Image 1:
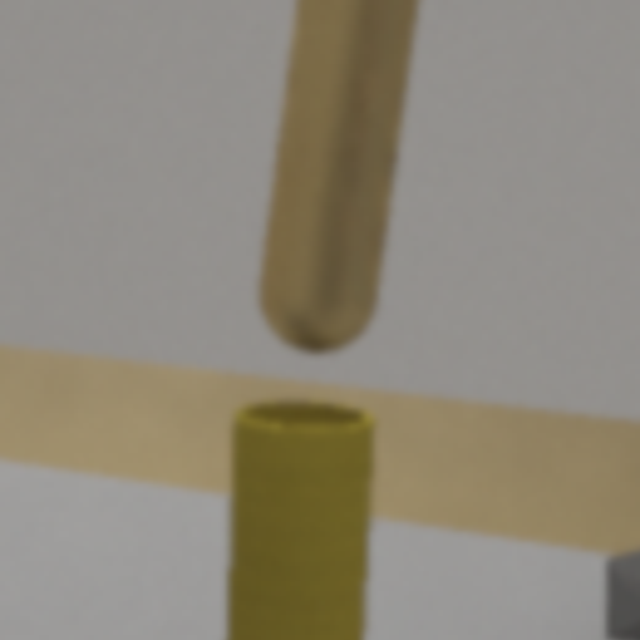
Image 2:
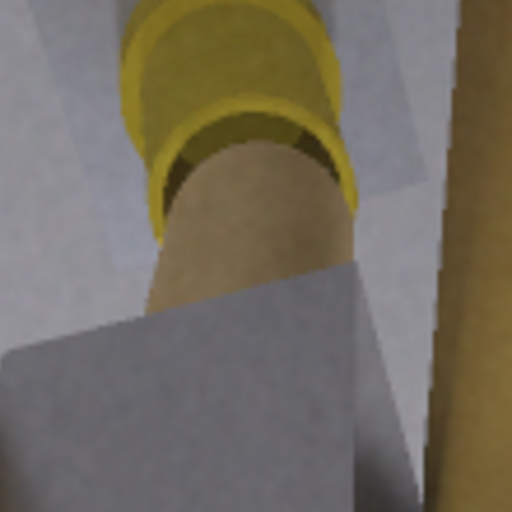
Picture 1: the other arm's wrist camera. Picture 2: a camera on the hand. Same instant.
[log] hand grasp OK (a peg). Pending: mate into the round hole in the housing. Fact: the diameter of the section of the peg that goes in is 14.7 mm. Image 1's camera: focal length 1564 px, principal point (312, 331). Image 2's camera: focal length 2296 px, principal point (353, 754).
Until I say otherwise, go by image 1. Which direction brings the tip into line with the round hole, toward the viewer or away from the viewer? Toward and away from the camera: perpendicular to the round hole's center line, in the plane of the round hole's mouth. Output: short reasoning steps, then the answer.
Image 1: tip at (310, 352), round hole at (304, 413)
Image 2: tip at (264, 211), round hole at (253, 202)
Let g be the gap along the axis, d the offset away from image 1's camera, and s the offset to the right in image 1
s ≈ 0.4 mm
In image 1 it looks 7.5 mm out along the axis: 0.98 g + 0.2 d = 7.5
In image 2 it looks 0.9 mm out along the axis: 0.29 g + 0.76 d - 0.58 s = 0.9
Solving: g = 8.0 mm, d = -1.6 mm
=> away
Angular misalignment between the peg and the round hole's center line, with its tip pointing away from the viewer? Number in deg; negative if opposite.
-2
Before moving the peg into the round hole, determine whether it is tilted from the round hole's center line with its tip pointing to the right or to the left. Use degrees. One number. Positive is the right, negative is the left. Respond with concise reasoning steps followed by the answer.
Tip at (310, 352)
30 mm back along its center line: (343, 106)
If it were straight, that would be at (320, 104)
The difference has a component of 23.2 px to the right
At about 8.34 px/mm, that's 23.2 / 8.34 = 2.8 mm
Its back end leans asin(2.8 / 30) = 5° that way, so its tip points to the left
=> -5
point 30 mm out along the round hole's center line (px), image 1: (314, 171)
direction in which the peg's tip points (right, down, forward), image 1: [-0.13, 0.99, 0.10]
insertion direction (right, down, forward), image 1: [-0.04, 0.99, 0.15]
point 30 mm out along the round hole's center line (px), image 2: (278, 325)
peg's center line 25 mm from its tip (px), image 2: (250, 316)
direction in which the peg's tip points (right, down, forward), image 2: [0.00, -0.50, 0.86]
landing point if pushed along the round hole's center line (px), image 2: (258, 183)
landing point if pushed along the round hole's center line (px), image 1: (307, 416)
